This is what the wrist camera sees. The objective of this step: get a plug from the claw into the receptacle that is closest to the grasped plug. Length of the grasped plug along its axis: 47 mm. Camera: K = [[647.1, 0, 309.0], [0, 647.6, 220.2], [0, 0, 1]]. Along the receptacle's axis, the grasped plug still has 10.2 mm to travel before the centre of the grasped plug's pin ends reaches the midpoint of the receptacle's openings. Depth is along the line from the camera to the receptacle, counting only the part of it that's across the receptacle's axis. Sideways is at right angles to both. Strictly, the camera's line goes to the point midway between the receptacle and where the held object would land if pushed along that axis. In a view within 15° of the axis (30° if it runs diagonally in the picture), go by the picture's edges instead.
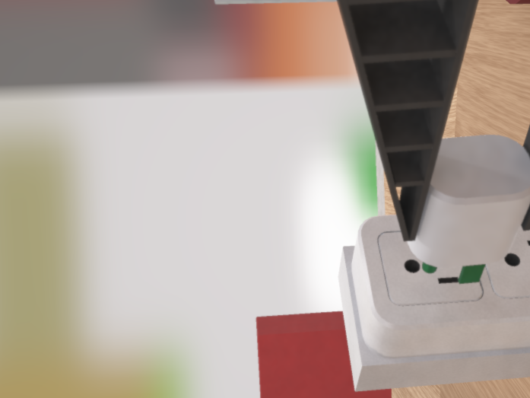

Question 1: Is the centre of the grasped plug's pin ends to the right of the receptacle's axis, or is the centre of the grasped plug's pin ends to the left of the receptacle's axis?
right
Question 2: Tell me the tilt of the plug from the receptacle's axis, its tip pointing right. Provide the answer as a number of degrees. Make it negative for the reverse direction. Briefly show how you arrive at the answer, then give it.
Tip at (447, 266)
30 mm back along its center line: (465, 206)
If it were straight, that would be at (470, 209)
The difference has a component of 6.0 px left
At about 3.65 px/mm, that's 6.0 / 3.65 = 1.6 mm
Its back end leans asin(1.6 / 30) = 3° that way, so its tip points right
Final answer: 3
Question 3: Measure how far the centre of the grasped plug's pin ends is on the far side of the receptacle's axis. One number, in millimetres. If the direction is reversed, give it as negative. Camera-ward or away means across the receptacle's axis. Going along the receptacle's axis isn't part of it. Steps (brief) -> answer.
Tip at (447, 266), receptacle at (429, 265)
Gap along the axis ≈ 10.2 mm
Pushed straight in, it lands at (440, 282)
Its miss has a component of 12.6 px to the near side
Scale that way ≈ 2.48 px/mm
Offset = 12.6 / 2.48 = 5.1 mm
Final answer: -5.1
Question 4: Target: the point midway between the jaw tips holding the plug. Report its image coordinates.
(462, 215)
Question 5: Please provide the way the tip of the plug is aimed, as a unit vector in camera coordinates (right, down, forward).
[0.00, 0.61, 0.79]
